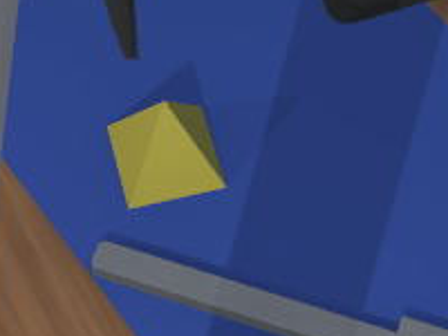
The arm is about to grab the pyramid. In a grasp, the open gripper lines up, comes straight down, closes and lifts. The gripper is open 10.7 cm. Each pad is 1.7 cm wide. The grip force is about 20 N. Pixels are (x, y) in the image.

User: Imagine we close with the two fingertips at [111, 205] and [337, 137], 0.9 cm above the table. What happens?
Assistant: It slips out as the fingers close.
